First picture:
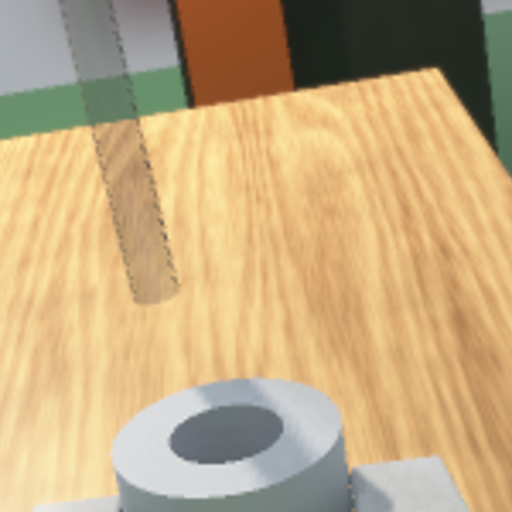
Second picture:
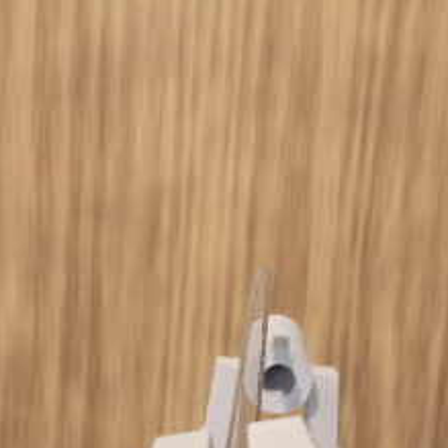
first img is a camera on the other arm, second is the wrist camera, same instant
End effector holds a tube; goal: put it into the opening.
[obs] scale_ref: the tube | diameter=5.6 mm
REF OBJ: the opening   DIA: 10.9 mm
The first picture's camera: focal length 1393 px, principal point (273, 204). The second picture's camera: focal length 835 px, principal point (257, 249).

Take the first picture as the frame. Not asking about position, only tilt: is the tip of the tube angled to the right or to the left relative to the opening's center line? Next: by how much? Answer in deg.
3° right

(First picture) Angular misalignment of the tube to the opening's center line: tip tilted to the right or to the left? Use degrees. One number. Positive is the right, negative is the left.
3

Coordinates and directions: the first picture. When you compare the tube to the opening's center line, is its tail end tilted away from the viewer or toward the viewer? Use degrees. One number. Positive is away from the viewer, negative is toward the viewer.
-1

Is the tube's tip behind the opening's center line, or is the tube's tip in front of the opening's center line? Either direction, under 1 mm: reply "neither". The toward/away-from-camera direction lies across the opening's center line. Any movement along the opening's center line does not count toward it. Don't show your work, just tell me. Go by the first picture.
Behind

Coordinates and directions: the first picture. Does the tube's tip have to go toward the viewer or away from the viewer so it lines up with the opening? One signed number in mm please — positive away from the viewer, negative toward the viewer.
-34
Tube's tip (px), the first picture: (156, 294)
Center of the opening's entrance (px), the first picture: (226, 433)
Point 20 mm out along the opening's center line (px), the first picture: (192, 237)
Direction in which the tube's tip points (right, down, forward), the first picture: [0.19, 0.91, 0.37]
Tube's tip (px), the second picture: (262, 276)
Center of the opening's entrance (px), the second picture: (278, 380)
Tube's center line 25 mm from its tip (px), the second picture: (260, 299)
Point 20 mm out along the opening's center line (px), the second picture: (280, 405)
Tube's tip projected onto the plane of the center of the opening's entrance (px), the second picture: (262, 275)
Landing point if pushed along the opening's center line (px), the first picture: (157, 300)

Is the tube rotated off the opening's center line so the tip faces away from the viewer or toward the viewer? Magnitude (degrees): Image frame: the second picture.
1° toward

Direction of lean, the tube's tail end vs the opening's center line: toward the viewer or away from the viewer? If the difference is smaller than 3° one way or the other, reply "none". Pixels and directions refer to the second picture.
none

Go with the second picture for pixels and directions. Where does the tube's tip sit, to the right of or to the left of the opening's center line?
Left

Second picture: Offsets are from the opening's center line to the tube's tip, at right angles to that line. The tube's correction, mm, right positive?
2 mm
